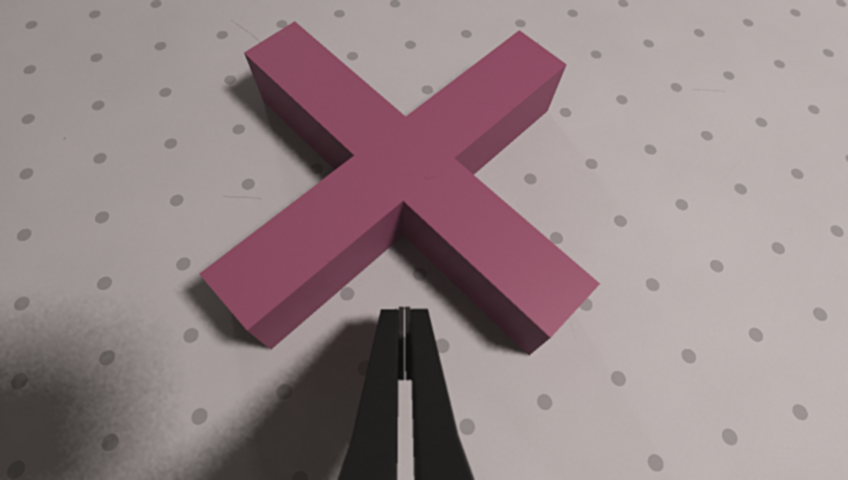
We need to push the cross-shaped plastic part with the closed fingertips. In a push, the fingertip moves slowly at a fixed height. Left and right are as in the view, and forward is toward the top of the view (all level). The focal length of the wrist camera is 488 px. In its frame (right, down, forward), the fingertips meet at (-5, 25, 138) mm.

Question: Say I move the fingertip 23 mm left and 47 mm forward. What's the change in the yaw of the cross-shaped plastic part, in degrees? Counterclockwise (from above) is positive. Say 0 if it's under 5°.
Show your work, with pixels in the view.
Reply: The push goes from (404, 328) to (335, 182).
In the view, it goes mostly up.
The center of mass is at (404, 177). Projected to the push's height, it's at (404, 172).
The push's line passes left of the center of mass.
Pushing up, left of the center of mass, turns it clockwise.
Answer: -23
